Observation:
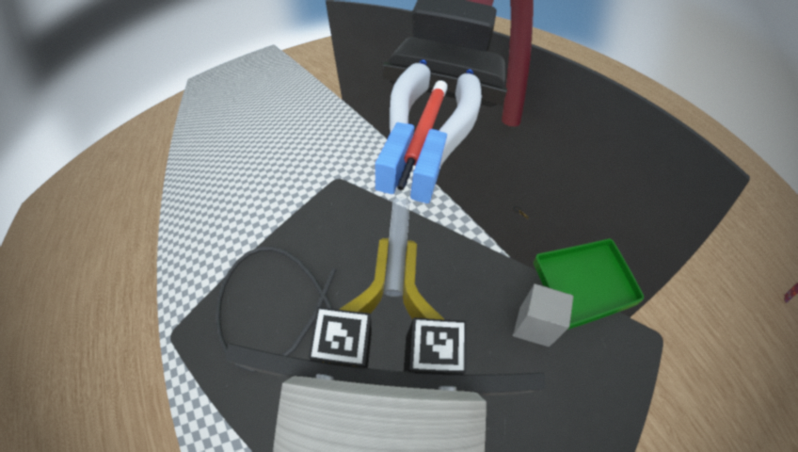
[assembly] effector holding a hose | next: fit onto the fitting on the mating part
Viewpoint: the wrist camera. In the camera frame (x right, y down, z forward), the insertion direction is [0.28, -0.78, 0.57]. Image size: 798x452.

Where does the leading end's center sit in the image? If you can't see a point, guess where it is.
[401, 201]
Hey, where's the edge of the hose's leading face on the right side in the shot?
[409, 203]
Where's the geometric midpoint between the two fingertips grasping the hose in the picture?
[397, 244]
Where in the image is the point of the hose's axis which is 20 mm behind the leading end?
[397, 242]
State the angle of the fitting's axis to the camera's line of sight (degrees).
49°
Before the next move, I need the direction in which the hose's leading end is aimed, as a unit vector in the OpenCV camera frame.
[0.08, -0.83, 0.55]
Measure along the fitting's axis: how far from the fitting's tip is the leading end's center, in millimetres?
8.7 mm
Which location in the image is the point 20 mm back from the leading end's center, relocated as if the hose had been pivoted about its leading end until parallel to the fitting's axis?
[387, 239]
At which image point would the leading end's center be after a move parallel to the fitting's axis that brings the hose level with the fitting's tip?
[406, 187]
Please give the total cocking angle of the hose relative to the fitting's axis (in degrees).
12°
